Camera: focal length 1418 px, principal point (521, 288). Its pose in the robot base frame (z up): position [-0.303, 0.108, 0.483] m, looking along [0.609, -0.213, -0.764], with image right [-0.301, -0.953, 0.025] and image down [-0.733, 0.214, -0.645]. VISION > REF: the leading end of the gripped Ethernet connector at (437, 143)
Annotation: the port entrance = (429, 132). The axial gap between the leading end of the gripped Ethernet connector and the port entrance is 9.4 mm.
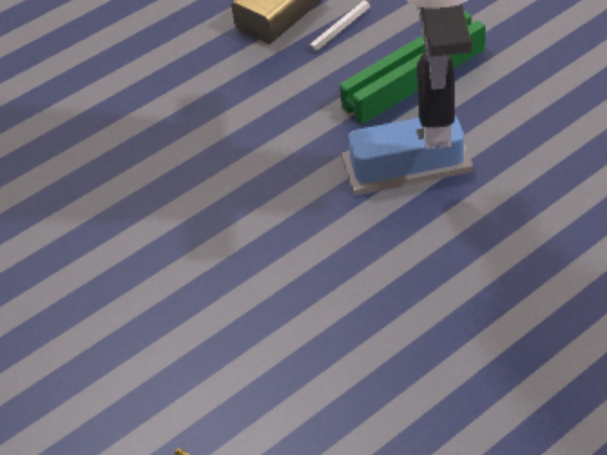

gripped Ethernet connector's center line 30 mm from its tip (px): (436, 94)
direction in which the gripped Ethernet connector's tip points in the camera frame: [-0.03, 0.65, 0.76]
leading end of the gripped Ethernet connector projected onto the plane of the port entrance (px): (437, 157)

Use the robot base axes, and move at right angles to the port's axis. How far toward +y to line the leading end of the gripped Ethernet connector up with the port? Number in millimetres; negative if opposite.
-0.8

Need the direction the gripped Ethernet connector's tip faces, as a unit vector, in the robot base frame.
[0.00, 0.00, -1.00]

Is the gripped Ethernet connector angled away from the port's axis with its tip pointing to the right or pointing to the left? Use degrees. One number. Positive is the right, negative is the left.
0.0

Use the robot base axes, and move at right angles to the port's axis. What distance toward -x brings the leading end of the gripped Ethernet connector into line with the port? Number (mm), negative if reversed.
-17.6

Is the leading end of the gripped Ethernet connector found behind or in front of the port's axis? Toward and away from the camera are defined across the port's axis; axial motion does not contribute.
in front

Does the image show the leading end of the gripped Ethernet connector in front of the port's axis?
yes

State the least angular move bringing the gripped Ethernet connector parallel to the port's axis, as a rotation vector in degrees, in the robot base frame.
[0, 0, 0]

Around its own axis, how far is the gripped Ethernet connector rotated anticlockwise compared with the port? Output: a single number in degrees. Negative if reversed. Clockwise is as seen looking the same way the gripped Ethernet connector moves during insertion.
-6.9
